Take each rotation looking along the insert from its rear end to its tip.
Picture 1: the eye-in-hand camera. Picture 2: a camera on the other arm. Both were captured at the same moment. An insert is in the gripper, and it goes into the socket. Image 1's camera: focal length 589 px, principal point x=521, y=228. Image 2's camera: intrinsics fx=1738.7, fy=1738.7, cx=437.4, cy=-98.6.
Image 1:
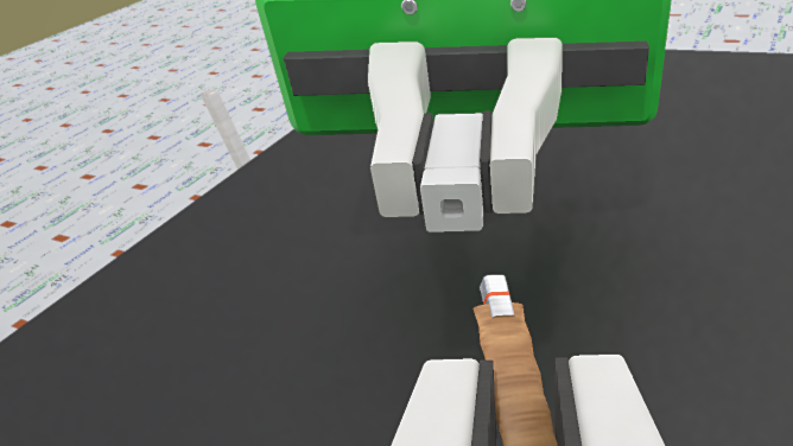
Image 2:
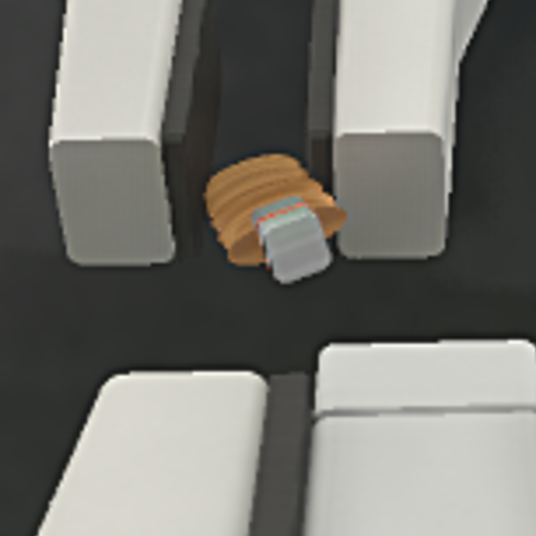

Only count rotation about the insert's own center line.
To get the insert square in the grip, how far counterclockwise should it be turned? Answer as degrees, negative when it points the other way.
+17.1
